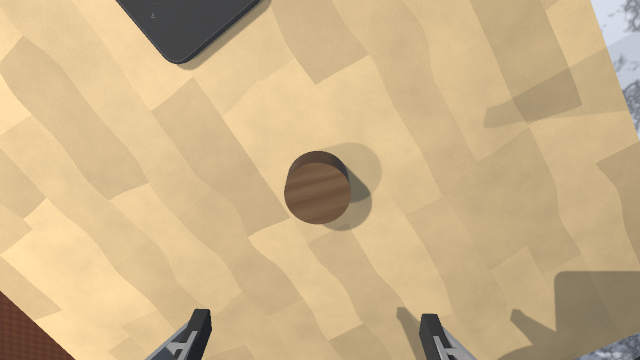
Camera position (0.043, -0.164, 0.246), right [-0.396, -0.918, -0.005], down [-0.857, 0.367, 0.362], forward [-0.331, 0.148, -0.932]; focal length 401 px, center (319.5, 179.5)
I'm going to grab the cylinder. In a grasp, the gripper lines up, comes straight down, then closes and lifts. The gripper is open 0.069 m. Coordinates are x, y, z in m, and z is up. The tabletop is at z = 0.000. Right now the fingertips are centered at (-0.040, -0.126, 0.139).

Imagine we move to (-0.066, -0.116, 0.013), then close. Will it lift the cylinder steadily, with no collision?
No.

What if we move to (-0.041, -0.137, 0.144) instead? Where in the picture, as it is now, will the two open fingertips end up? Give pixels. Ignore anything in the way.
(239, 322) and (457, 327)

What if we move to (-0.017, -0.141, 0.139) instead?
(219, 248) and (444, 253)
